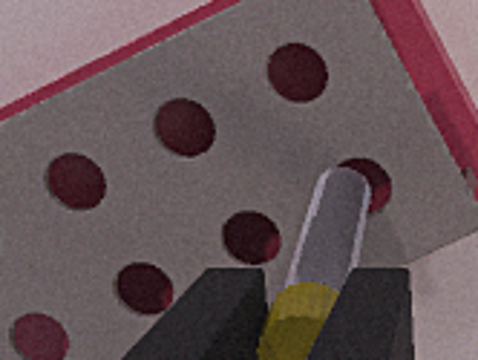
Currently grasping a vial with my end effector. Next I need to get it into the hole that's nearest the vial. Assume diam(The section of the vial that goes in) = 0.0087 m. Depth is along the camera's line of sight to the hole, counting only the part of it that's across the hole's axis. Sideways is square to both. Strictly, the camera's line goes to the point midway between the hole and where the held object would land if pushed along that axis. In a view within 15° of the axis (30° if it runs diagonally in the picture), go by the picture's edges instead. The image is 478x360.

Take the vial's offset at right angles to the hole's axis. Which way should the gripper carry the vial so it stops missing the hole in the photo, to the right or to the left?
It should carry it to the right.

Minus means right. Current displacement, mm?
2.1 mm

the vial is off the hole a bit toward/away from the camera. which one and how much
away, 1.3 mm

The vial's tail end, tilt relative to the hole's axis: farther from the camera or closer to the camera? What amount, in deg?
0°

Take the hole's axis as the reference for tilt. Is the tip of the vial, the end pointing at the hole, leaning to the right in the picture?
No

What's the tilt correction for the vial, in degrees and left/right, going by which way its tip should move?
6° right

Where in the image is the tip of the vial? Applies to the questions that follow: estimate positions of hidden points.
(343, 190)

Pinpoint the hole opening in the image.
(360, 187)

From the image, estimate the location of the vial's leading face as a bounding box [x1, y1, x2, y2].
[318, 167, 368, 213]

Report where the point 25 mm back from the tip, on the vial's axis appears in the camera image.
(327, 252)

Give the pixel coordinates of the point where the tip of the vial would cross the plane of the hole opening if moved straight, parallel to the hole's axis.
(345, 187)

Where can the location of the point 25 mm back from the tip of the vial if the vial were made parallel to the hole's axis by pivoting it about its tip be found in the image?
(311, 242)
